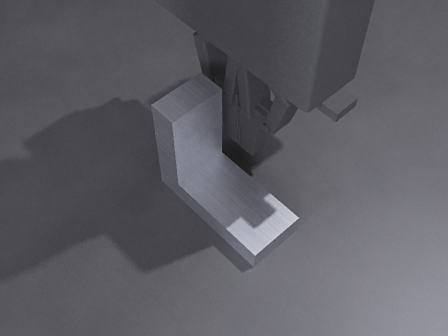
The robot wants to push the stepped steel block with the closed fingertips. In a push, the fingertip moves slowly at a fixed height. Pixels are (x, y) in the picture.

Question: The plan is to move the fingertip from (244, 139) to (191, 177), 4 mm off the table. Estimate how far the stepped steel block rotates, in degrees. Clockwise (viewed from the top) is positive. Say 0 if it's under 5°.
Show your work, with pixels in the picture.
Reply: In the picture, it goes mostly left.
The center of mass is at (210, 168). Projected to the push's height, it's at (210, 185).
The push's line passes above the center of mass.
Pushing left, above the center of mass, turns it counterclockwise.
Answer: -21
